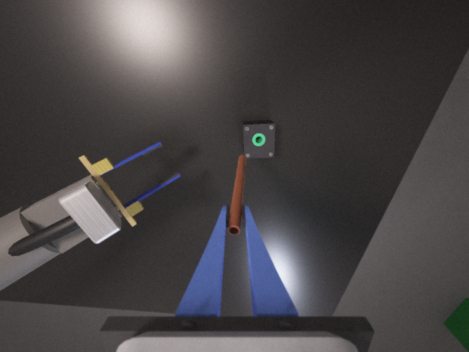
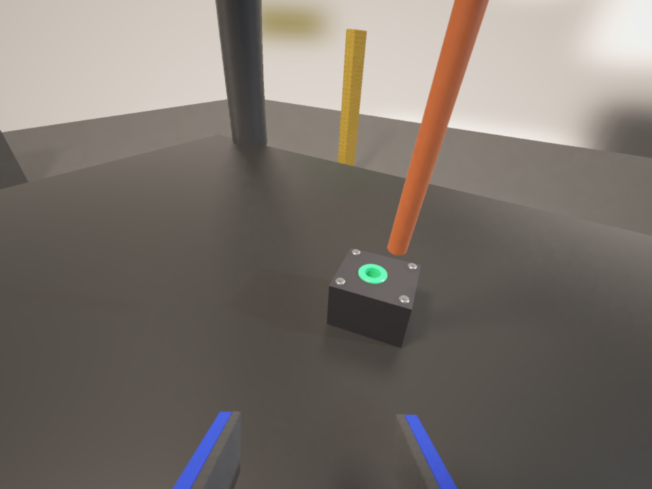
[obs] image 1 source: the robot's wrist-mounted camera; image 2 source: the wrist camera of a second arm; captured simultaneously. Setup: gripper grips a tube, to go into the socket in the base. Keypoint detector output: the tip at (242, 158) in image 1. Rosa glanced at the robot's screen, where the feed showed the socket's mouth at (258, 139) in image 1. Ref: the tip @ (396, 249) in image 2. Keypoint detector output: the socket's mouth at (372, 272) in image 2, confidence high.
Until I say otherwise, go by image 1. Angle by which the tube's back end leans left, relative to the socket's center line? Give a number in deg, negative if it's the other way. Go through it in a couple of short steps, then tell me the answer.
Tip at (242, 158)
50 mm back along its center line: (240, 176)
If it were straight, that would be at (244, 172)
The difference has a component of 4.6 px left
At about 0.91 px/mm, that's 4.6 / 0.91 = 5.1 mm
Its back end leans asin(5.1 / 50) = 6° that way, so its tip points right
=> 6

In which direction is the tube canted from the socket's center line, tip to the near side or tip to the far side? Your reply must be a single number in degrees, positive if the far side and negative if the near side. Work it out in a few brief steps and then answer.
Tip at (242, 158)
50 mm back along its center line: (240, 176)
If it were straight, that would be at (244, 172)
The difference has a component of 2.1 px to the far side
At about 0.84 px/mm, that's 2.1 / 0.84 = 2.5 mm
Its back end leans asin(2.5 / 50) = 3° that way, so its tip points to the near side
=> -3

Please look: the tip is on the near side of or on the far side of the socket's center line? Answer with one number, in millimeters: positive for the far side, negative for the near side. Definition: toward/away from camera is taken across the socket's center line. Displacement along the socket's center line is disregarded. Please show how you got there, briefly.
Image 1: tip at (242, 158), socket at (258, 139)
Image 2: tip at (396, 249), socket at (372, 272)
Let g be the gap along the axis, d the offset away from image 1's camera, and s the offset to the right in image 1
s ≈ -28.8 mm
In image 1 it looks 11.9 mm out along the axis: 0.26 g + 0.95 d + 0.18 s = 11.9
In image 2 it looks 13.9 mm out along the axis: 0.79 g + 0.06 d + 0.61 s = 13.9
Solving: g = 39.3 mm, d = 7.2 mm
=> 7.2
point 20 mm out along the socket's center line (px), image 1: (260, 143)
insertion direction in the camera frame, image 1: [0.00, -0.40, 0.92]
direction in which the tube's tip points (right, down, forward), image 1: [0.08, -0.47, 0.88]
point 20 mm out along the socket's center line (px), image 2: (376, 247)
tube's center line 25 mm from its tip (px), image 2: (409, 207)
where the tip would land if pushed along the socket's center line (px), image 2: (385, 305)
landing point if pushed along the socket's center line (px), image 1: (241, 149)

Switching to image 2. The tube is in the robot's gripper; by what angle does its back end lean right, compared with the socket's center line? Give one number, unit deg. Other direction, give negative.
4
